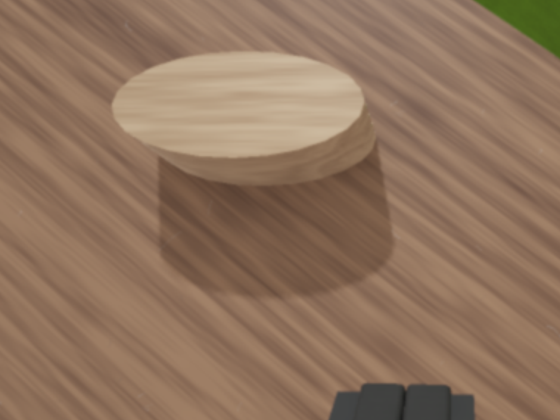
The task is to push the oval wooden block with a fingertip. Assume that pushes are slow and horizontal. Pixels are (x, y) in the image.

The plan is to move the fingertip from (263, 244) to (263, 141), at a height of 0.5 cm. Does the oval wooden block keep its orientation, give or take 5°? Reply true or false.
true
